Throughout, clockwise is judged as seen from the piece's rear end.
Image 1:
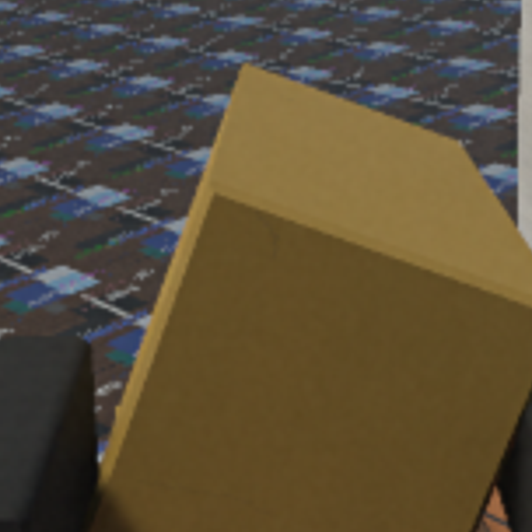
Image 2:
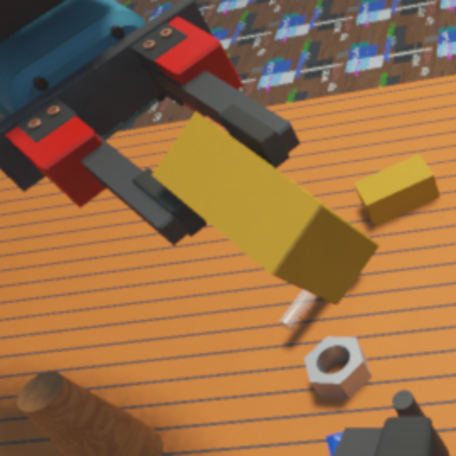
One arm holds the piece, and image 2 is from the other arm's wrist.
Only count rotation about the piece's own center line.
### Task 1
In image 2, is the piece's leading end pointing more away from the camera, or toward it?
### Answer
Toward
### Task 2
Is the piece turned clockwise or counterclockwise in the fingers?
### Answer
Clockwise
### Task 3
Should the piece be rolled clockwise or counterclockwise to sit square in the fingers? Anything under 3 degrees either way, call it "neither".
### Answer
Counterclockwise
